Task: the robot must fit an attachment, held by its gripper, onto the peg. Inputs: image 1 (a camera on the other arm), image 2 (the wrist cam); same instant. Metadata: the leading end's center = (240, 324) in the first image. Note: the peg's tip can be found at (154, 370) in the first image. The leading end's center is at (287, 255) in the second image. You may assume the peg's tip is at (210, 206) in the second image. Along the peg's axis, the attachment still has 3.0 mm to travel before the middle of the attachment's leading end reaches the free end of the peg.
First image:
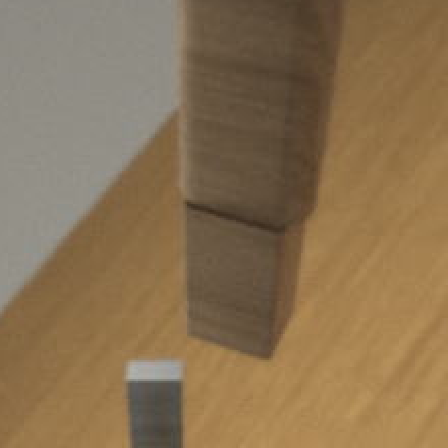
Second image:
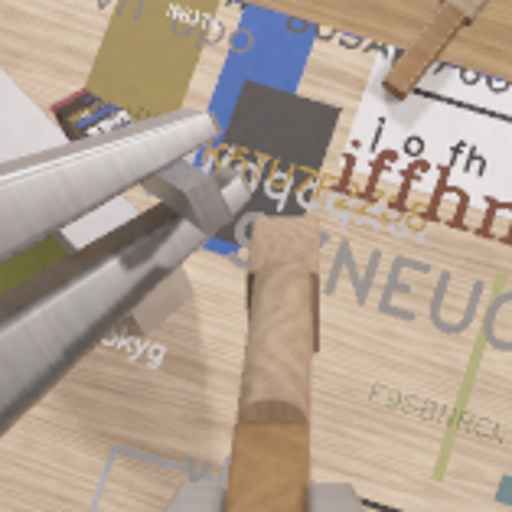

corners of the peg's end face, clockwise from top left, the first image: (128, 361), (182, 360), (181, 379), (126, 379)
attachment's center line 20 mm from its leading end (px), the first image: (247, 196)
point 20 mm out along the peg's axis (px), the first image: (146, 210)
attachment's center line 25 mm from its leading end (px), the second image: (282, 328)
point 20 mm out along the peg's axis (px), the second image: (249, 232)
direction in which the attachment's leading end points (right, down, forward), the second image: [-0.01, -0.52, 0.85]
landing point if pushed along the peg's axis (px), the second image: (281, 251)
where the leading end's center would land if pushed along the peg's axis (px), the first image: (239, 345)
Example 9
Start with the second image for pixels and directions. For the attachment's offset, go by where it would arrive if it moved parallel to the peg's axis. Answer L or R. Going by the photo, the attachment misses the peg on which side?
R
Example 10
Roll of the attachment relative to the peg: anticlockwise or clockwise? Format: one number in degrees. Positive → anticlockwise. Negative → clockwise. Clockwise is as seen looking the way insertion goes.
-24
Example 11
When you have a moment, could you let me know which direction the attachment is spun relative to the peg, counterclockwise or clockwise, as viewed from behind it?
Clockwise
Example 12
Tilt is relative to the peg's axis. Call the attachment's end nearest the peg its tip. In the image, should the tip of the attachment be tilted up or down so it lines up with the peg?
down
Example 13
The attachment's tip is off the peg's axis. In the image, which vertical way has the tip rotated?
Up
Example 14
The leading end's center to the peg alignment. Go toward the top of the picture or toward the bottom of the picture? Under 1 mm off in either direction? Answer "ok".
up
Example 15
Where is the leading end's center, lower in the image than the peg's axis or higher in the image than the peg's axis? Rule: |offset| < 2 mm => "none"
lower
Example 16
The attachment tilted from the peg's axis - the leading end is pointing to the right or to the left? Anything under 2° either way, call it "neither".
right
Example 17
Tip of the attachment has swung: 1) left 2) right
2
